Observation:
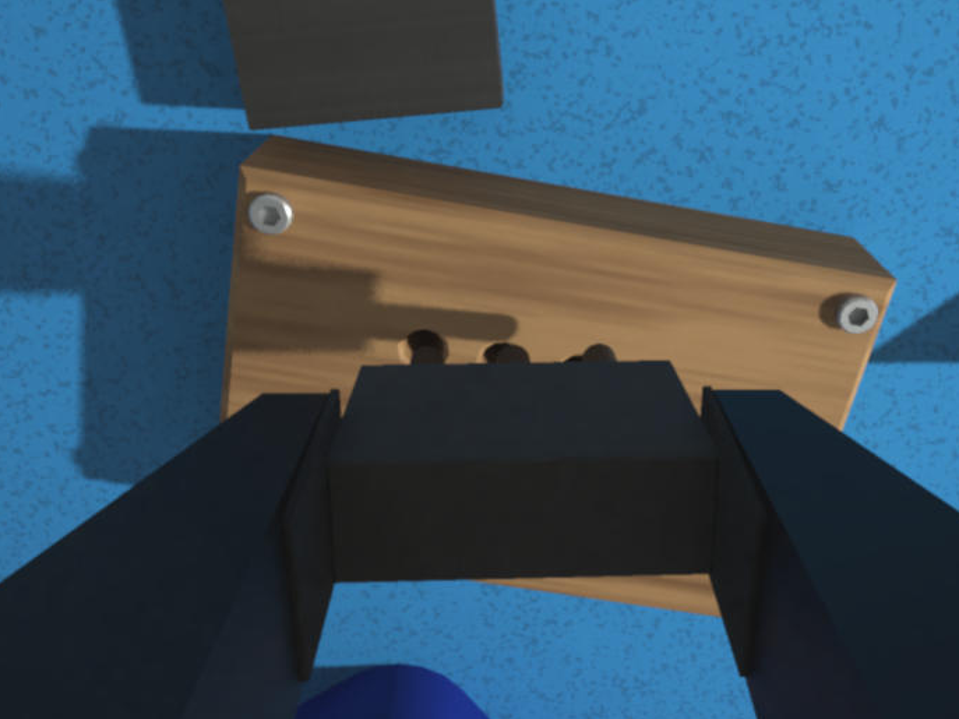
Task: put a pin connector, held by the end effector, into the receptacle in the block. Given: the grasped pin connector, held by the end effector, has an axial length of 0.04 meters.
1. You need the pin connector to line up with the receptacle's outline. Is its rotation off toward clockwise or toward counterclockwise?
It's off toward counterclockwise.

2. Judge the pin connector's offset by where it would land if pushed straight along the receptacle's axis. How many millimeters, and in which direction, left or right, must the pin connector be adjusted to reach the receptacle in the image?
2 mm, left

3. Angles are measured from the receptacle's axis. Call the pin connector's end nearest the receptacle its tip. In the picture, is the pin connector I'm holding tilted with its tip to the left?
Yes

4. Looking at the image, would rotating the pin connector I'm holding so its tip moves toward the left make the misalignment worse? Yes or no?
Yes

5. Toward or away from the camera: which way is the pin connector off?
Toward the camera

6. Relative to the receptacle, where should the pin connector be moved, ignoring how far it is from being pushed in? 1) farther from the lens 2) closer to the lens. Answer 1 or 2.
1

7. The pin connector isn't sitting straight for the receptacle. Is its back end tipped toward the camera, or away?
Toward
